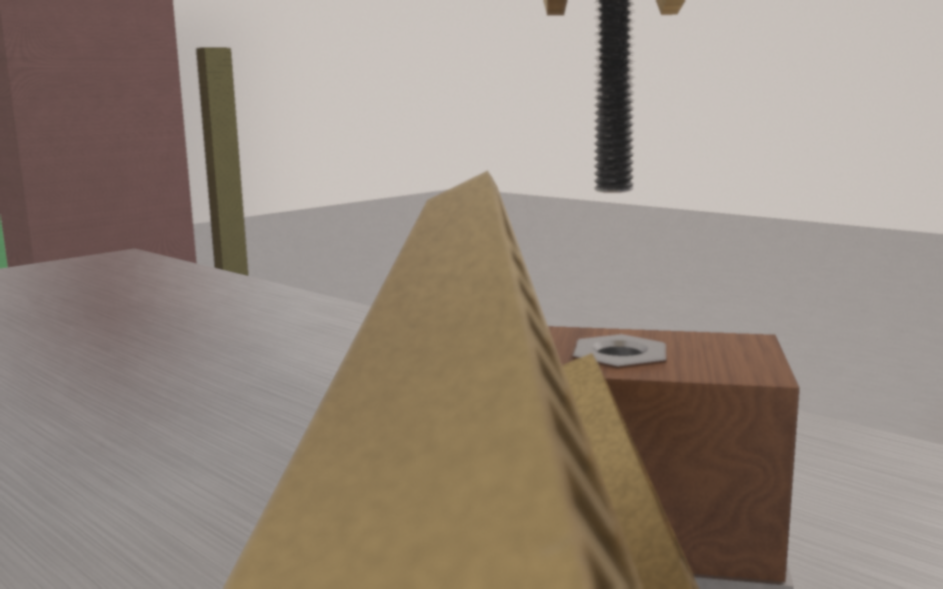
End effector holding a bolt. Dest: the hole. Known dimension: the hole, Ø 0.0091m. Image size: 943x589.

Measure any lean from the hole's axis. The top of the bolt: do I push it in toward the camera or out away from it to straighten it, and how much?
Out away from the camera, 3 degrees

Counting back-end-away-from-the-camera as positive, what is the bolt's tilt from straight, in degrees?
-3 degrees

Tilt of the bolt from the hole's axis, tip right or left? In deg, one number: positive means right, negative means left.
+1

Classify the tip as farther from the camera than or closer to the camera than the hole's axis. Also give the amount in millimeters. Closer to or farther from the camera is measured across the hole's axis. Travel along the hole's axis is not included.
5.4 mm farther

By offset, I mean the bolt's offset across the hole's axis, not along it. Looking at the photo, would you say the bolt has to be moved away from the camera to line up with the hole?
No

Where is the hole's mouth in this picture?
(619, 347)

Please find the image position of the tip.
(613, 189)

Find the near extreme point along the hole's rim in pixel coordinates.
(619, 354)

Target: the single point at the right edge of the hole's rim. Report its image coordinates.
(643, 348)

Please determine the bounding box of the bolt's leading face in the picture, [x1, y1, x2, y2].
[594, 186, 633, 193]

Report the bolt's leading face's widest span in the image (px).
39

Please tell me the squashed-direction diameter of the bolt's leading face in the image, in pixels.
7

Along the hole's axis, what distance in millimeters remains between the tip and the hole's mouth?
30.9 mm

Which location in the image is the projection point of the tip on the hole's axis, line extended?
(623, 193)

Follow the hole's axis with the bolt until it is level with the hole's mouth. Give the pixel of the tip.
(610, 339)

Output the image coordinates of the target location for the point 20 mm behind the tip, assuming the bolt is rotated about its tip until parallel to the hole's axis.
(615, 85)
